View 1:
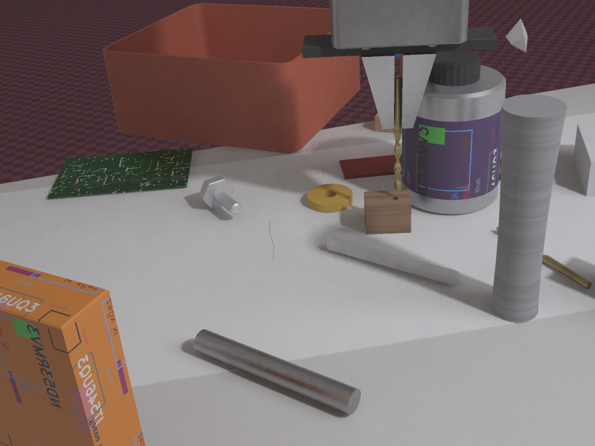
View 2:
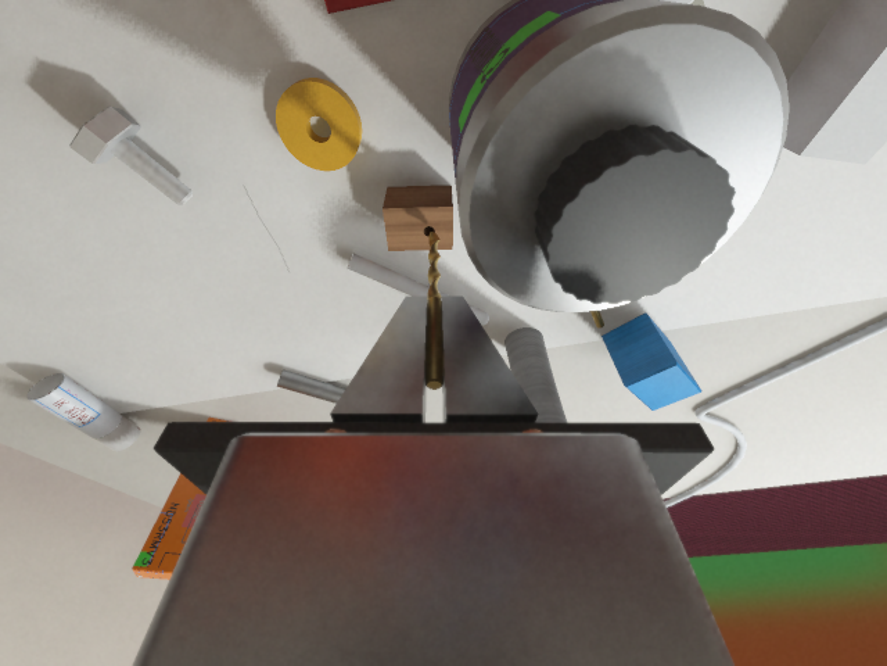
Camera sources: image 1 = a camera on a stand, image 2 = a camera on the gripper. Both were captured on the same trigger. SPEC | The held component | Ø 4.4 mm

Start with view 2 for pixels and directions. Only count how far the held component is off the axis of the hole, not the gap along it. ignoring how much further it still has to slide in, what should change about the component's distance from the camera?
make it farther
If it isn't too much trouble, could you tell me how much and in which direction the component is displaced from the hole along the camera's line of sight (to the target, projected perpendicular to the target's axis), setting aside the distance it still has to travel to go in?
1.3 mm toward the camera
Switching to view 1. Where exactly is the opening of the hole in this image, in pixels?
(394, 198)
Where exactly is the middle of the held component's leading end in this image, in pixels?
(397, 189)
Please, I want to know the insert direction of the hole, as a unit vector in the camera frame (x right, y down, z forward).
[0.07, 0.86, 0.50]
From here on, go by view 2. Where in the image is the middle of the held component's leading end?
(434, 235)
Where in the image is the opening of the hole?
(429, 231)
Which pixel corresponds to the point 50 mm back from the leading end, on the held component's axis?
(434, 329)
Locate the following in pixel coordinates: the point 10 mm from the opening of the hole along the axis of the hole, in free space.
(429, 245)
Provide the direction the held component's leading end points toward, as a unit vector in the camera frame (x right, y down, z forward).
[0.00, -0.70, 0.72]
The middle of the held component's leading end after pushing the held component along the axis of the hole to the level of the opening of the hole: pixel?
(434, 228)
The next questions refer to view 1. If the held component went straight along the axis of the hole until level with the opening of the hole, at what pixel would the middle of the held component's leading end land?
(397, 197)
